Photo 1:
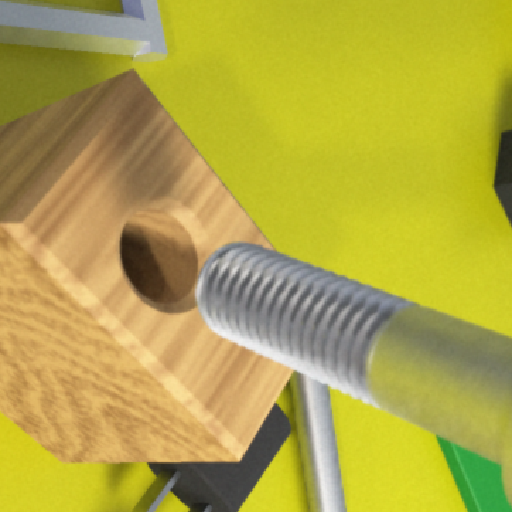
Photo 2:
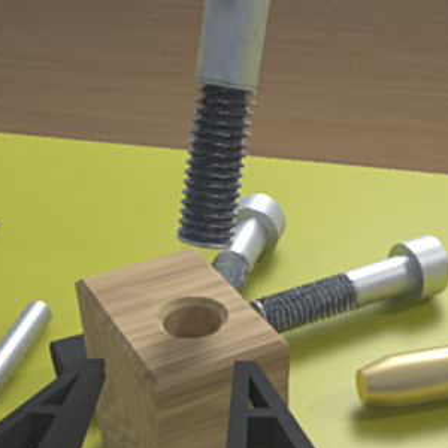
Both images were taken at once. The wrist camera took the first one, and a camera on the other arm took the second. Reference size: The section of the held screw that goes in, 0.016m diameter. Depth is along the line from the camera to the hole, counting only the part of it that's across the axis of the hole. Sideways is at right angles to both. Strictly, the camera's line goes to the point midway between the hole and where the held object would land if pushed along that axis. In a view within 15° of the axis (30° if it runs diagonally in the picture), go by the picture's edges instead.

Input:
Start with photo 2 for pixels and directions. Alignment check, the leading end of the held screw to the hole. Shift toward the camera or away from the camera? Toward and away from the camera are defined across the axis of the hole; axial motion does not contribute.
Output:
Toward

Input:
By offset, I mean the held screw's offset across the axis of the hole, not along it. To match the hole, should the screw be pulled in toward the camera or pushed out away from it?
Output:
Pulled in
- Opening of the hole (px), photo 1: [167, 255]
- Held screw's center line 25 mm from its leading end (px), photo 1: [334, 330]
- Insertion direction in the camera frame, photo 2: [0.01, 0.76, 0.65]
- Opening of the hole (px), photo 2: [191, 316]
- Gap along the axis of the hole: 19 mm
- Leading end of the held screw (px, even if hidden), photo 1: [234, 288]
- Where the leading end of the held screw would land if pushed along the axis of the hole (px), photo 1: [163, 301]
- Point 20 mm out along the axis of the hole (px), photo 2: [187, 253]

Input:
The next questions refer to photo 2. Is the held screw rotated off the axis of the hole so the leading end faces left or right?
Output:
Left

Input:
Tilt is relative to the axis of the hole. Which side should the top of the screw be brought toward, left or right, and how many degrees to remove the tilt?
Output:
Left, 11°
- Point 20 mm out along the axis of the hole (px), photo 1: [242, 238]
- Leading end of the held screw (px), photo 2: [204, 242]

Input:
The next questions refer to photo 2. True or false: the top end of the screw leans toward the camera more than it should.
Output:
False
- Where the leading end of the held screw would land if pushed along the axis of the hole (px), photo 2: [207, 302]
